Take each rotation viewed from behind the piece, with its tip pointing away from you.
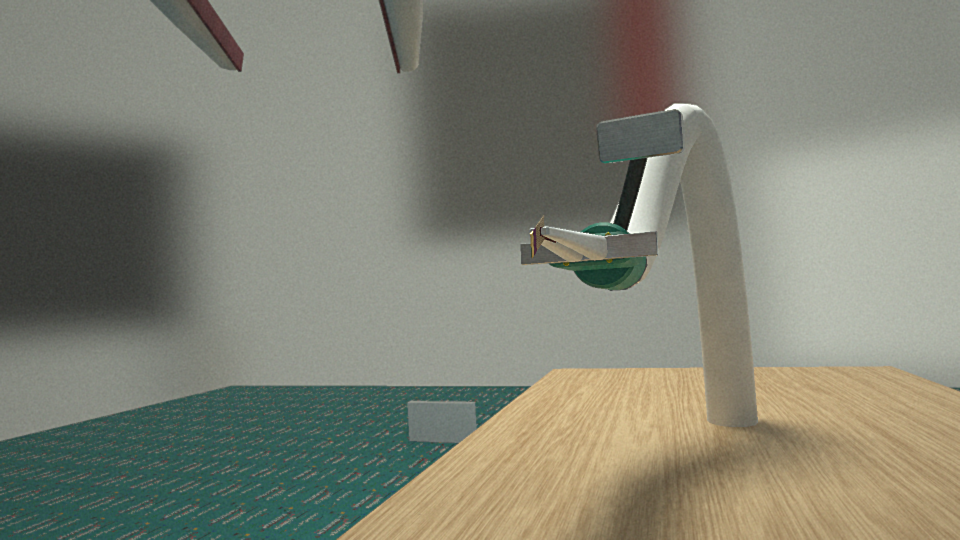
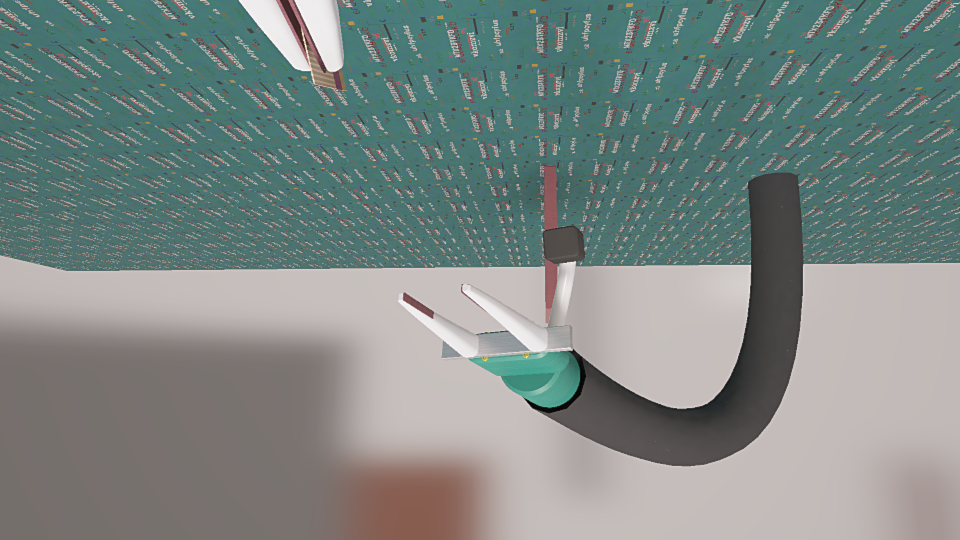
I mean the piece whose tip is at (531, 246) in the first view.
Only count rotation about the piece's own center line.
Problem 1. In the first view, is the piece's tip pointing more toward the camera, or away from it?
Toward
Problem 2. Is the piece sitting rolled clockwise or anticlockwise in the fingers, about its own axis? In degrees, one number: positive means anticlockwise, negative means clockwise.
+10
